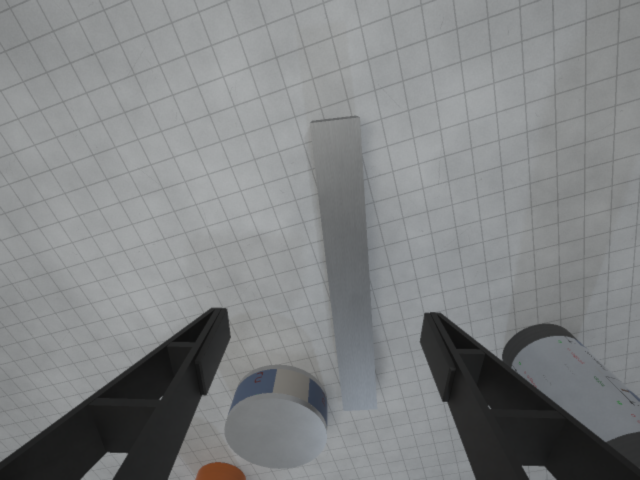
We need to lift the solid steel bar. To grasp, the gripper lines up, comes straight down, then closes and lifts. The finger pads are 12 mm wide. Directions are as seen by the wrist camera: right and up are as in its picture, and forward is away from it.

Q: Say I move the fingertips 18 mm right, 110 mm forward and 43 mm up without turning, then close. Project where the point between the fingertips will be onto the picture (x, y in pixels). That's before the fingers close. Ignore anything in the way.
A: (350, 216)

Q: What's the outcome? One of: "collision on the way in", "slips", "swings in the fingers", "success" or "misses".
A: swings in the fingers
